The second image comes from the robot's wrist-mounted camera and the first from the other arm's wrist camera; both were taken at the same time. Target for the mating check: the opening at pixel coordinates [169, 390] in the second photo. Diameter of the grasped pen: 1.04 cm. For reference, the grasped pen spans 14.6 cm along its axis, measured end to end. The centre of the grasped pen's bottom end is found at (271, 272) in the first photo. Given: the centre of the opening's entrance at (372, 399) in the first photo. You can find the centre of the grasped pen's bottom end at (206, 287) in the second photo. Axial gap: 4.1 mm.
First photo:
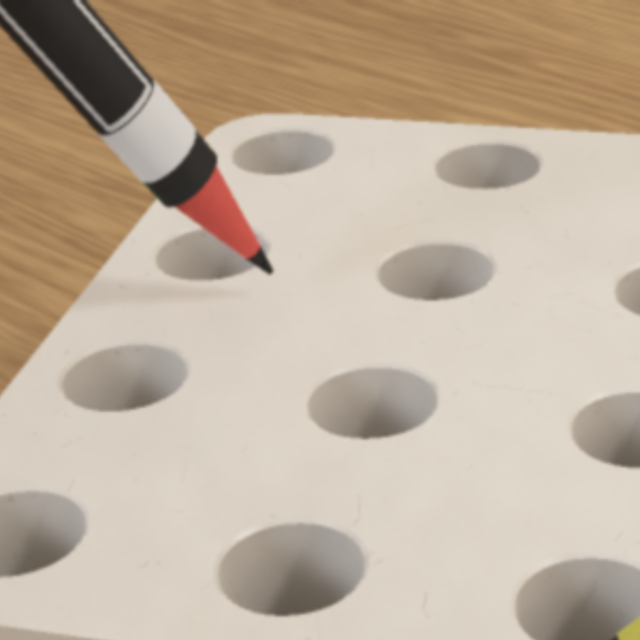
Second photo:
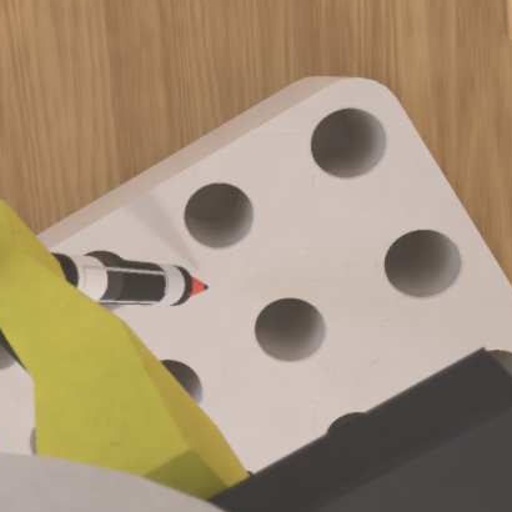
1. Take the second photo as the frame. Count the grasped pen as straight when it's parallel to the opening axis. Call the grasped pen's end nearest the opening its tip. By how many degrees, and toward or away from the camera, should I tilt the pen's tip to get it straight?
19 degrees, toward the camera.

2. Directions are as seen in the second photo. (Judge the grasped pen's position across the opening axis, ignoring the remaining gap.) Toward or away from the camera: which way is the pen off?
Toward the camera

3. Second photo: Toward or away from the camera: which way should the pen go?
Away from the camera

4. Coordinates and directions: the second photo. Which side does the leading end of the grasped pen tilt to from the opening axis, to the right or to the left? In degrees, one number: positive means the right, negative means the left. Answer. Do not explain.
+26

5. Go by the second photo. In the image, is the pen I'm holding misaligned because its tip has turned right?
Yes
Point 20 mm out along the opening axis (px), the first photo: (361, 264)
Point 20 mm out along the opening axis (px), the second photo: (170, 418)
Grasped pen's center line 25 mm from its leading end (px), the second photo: (163, 284)
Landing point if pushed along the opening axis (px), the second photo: (205, 283)
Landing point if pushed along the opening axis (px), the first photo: (274, 297)

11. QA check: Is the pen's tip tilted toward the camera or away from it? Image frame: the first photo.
The tip is tilted 7° away from the camera.
